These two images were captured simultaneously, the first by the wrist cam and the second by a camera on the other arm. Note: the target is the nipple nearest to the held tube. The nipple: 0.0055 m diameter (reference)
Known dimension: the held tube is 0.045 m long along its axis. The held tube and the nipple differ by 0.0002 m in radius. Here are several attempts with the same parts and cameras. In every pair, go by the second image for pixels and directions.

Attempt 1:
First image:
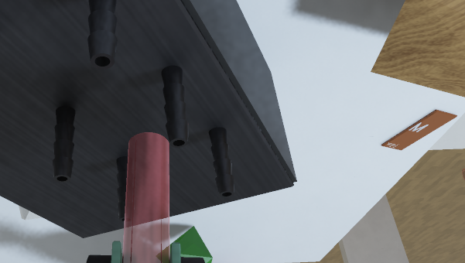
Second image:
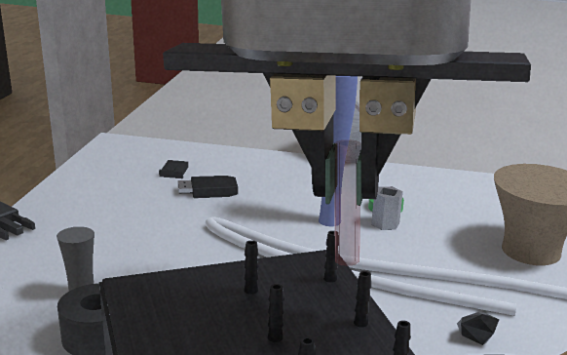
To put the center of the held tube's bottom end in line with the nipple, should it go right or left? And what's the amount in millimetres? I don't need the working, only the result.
right, 6.9 mm
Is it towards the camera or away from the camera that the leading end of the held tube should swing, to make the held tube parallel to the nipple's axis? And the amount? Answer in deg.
away, 4 degrees
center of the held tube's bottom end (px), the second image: (347, 261)
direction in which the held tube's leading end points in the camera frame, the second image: [-0.02, 0.92, 0.38]

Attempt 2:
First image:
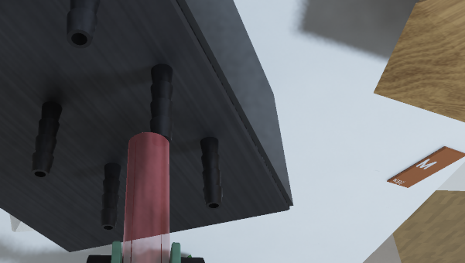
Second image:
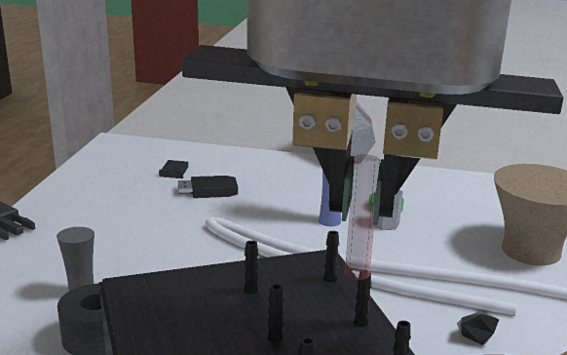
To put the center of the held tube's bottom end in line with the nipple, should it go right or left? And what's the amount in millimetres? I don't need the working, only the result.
right, 2.9 mm
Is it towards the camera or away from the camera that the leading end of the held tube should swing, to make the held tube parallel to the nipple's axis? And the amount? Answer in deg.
0 degrees
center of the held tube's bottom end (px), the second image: (357, 273)
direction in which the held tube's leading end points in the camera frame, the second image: [-0.08, 0.89, 0.45]

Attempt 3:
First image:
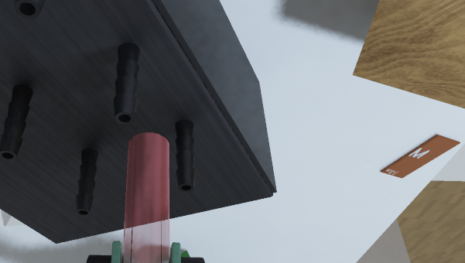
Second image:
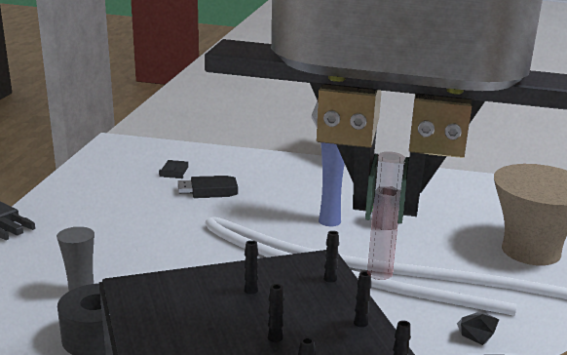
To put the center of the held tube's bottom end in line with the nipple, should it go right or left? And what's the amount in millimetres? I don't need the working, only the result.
left, 5.2 mm
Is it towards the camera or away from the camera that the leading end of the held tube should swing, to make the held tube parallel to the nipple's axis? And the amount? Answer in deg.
0 degrees
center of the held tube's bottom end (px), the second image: (379, 273)
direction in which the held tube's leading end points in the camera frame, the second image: [-0.08, 0.89, 0.45]

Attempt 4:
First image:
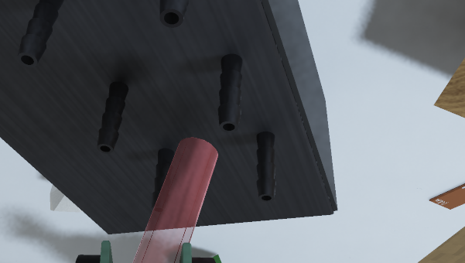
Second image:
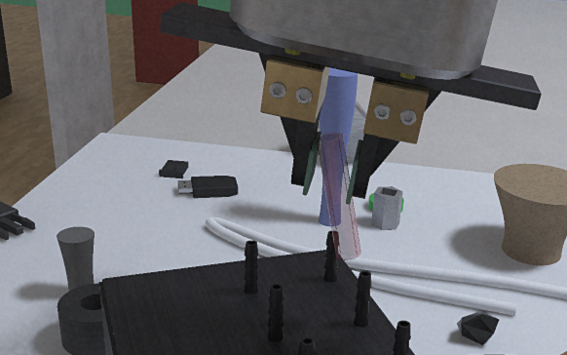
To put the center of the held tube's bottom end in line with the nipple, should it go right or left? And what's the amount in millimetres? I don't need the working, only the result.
right, 6.5 mm
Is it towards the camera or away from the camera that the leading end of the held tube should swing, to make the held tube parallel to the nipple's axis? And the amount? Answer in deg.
away, 1 degree
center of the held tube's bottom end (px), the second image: (348, 254)
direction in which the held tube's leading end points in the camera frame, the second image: [0.13, 0.89, 0.43]
